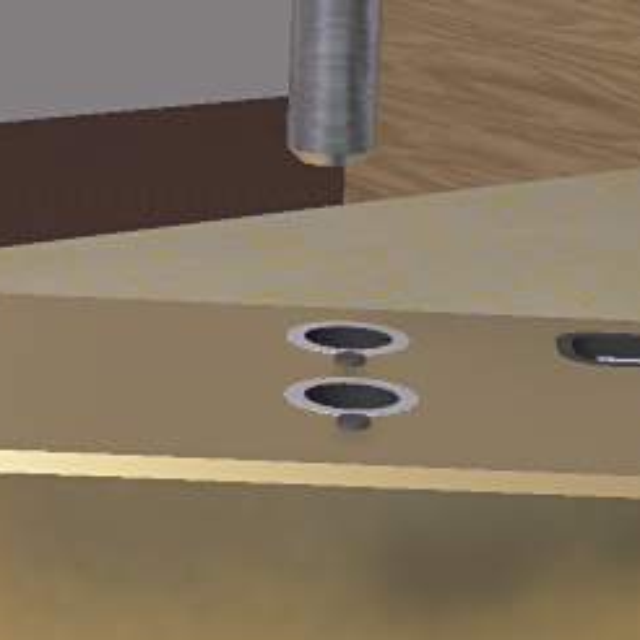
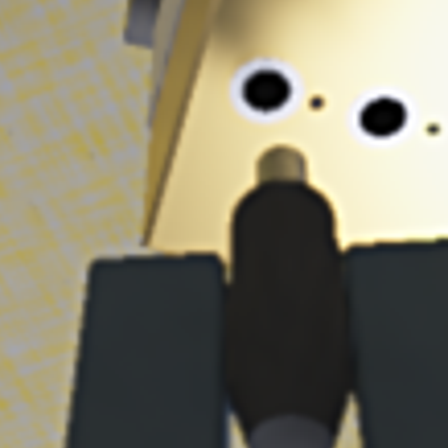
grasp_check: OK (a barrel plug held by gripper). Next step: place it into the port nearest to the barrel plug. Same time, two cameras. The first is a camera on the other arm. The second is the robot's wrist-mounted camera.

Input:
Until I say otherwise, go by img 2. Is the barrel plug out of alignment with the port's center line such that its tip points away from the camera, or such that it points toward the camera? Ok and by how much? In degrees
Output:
0°
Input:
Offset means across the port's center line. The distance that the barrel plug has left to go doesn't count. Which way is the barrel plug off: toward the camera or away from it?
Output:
Away from the camera, 2.1 mm.
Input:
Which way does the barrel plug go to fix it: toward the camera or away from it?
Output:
Toward the camera, 2.1 mm.
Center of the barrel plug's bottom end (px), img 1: (331, 160)
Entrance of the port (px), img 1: (348, 338)
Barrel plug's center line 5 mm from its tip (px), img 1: (334, 77)
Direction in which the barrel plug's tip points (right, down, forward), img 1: [-0.04, 0.92, 0.39]
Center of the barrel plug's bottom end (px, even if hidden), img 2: (281, 162)
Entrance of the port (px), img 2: (266, 90)
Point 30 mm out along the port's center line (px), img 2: (276, 251)
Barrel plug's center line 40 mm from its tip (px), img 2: (290, 434)
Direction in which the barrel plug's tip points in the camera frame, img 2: [0.08, -0.57, 0.82]
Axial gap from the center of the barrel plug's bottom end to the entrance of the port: 11.6 mm
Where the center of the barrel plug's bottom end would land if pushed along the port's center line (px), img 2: (277, 107)
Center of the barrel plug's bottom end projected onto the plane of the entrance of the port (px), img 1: (323, 344)
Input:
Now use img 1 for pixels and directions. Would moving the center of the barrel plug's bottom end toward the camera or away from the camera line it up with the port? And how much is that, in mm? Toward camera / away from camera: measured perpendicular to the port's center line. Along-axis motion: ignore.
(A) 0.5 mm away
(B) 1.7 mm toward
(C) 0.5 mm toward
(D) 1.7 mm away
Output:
D
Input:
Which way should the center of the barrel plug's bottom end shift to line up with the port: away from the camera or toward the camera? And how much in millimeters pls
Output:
Away, 1.7 mm
